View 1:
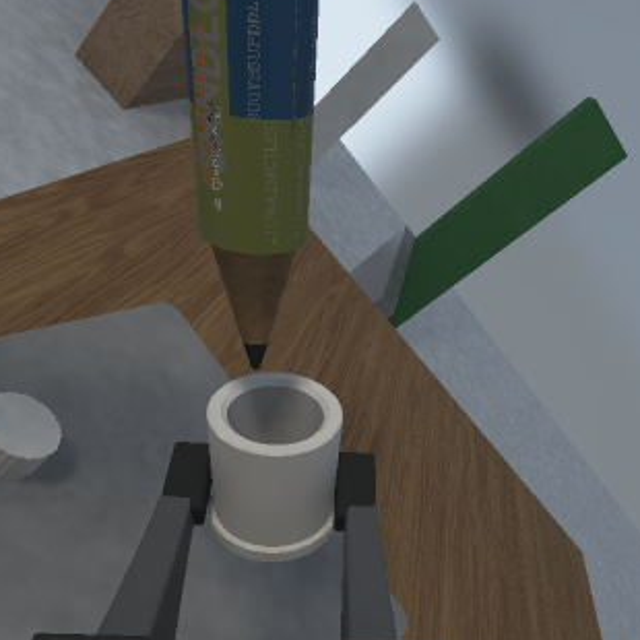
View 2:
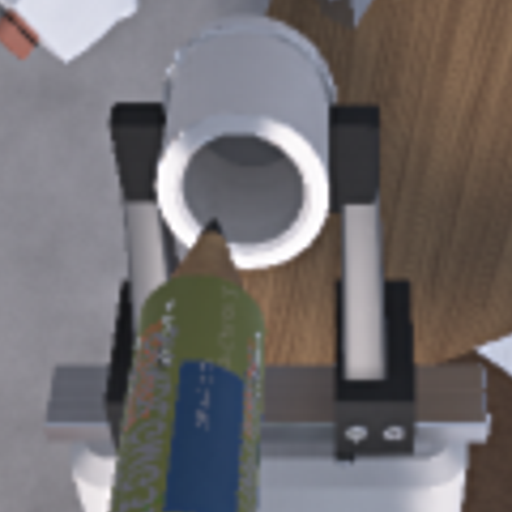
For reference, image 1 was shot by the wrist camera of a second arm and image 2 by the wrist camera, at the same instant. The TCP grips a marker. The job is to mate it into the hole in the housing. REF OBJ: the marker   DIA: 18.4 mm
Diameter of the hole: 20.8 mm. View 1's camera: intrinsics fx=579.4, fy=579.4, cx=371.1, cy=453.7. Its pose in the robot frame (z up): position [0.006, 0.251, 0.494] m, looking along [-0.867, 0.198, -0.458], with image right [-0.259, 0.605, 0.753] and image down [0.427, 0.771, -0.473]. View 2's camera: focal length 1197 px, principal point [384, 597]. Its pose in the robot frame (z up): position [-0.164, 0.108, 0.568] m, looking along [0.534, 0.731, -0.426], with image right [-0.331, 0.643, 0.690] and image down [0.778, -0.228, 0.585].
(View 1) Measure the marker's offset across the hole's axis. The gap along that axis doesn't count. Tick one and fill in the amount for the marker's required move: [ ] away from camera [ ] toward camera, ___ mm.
Toward camera, 1.2 mm
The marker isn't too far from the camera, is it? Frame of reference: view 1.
Yes, it is.
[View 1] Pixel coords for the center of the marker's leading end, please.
[255, 367]
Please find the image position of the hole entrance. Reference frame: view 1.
[276, 409]
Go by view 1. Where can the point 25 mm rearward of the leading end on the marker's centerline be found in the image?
[254, 248]
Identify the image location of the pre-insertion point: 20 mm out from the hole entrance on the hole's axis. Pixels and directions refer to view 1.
[277, 327]
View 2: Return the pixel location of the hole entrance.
[243, 195]
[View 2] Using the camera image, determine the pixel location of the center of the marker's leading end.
[213, 223]
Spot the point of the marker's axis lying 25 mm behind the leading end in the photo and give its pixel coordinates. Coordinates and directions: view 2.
[204, 315]
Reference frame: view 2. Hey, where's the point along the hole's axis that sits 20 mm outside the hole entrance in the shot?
[237, 263]
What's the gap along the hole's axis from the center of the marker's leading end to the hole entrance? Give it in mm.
9.9 mm
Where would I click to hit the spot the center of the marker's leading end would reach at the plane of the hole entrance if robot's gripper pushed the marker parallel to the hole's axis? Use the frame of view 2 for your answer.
[217, 191]
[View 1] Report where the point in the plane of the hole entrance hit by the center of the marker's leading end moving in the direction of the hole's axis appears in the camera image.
[256, 405]
